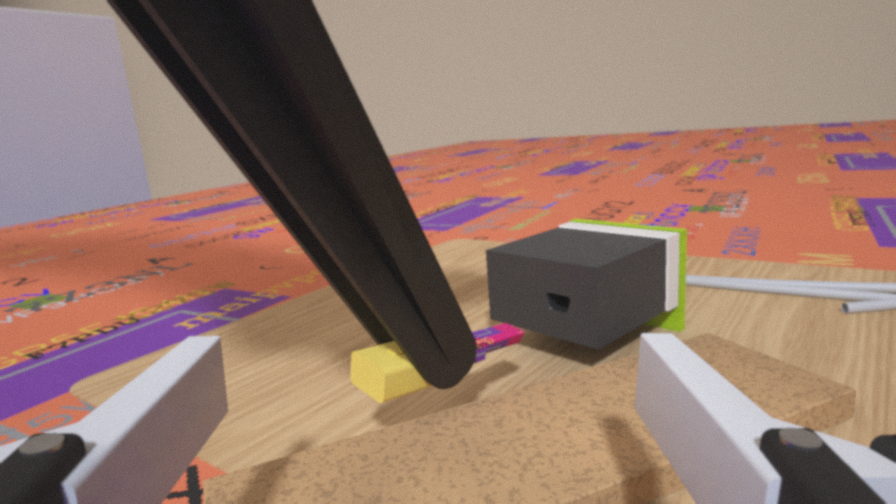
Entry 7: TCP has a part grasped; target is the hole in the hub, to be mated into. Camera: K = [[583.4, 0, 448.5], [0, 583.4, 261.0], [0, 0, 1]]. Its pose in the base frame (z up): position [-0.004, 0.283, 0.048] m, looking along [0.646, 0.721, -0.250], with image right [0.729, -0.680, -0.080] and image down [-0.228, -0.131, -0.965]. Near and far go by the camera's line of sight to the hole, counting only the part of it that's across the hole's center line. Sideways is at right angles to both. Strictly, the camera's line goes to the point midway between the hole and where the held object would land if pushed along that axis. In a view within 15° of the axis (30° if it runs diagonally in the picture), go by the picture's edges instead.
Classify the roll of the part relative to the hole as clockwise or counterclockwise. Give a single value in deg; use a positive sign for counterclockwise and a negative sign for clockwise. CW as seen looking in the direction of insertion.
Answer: -7
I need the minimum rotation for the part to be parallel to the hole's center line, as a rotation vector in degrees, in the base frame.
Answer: [0, -7, 0]
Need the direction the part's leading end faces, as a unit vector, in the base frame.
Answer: [0.99, 0.00, -0.12]
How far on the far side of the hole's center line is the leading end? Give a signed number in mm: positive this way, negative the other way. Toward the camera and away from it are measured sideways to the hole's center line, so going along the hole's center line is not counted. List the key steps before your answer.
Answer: Leading end at (514, 333), hole at (558, 303)
Gap along the axis ≈ 23.3 mm
Pushed straight in, it lands at (558, 313)
Its miss has a component of 4.2 px to the far side
Scale that way ≈ 2.14 px/mm
Offset = 4.2 / 2.14 = 2.0 mm
=> 2.0
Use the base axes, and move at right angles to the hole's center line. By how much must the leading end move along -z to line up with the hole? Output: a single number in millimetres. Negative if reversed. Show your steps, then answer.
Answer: Move toward the bottom of the picture ≈ -3.1 mm, along [0.00, -0.51, -0.86]
Move to the far side ≈ -2.0 mm, along [0.00, 0.86, -0.51]
z: -3.1 × -0.86 + -2.0 × -0.51 = 3.7 mm
=> -3.7
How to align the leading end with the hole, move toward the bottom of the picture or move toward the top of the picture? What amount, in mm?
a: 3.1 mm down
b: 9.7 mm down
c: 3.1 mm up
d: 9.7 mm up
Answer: c
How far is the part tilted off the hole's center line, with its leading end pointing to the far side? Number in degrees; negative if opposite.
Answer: 3
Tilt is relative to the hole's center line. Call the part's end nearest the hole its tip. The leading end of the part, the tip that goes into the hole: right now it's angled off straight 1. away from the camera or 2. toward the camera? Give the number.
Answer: 1
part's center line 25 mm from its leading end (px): (459, 349)
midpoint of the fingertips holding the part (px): (438, 362)
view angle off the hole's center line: 41°
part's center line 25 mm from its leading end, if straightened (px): (460, 359)
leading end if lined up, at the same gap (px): (514, 322)
